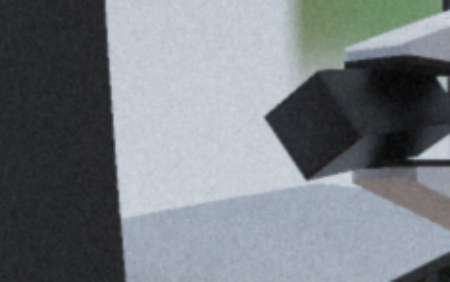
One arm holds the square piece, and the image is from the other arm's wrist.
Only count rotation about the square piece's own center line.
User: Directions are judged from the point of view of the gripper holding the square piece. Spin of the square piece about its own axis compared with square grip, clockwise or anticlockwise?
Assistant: Clockwise

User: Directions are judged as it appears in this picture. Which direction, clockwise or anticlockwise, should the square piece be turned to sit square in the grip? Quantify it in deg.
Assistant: 31 deg clockwise

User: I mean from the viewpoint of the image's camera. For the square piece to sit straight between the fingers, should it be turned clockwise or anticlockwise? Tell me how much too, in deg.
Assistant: 31 deg clockwise

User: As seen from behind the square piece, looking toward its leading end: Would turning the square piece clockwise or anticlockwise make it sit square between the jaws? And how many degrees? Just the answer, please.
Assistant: 31 deg anticlockwise
